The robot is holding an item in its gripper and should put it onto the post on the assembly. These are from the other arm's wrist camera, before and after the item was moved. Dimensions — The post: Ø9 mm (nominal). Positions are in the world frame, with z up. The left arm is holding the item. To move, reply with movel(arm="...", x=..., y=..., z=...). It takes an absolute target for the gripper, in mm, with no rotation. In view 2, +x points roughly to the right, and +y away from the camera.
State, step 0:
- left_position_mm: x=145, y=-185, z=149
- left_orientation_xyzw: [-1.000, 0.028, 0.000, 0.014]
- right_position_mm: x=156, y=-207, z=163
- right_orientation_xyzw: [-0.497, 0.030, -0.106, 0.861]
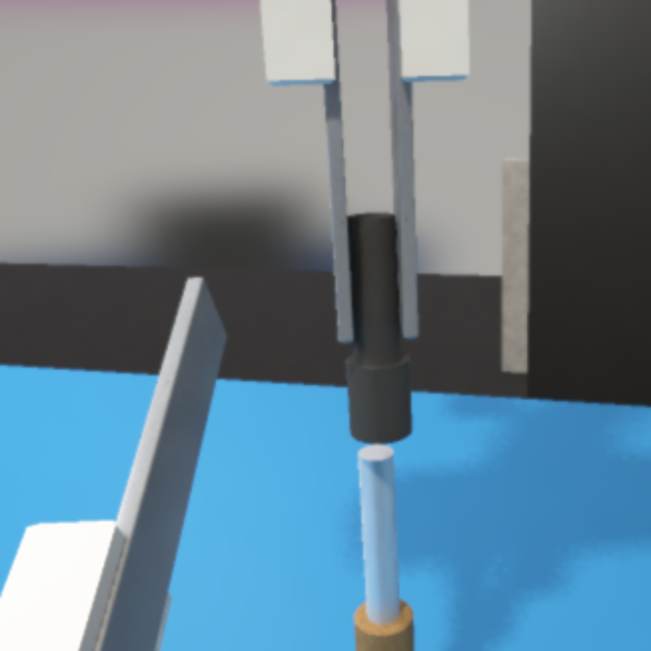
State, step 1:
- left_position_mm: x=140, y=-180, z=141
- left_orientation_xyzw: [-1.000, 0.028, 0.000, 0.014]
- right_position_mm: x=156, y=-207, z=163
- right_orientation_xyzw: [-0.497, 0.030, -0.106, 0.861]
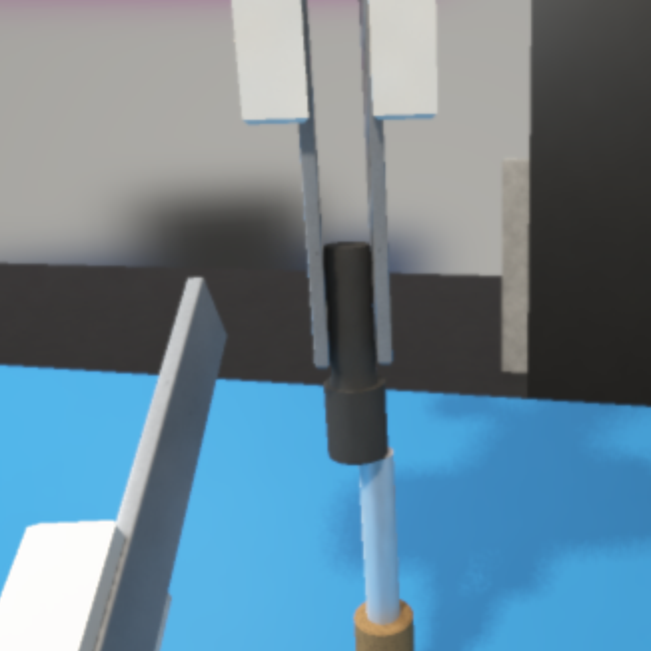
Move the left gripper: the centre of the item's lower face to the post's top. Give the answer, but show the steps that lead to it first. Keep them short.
Now at x=140, y=-180, z=141
Move by x=4, y=0, z=0
x: 140 + 4 = 144
y: -180 + 0 = -180
z: 141 + 0 = 141
=> movel(arm="left", x=144, y=-180, z=141)
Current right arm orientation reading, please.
[-0.497, 0.030, -0.106, 0.861]
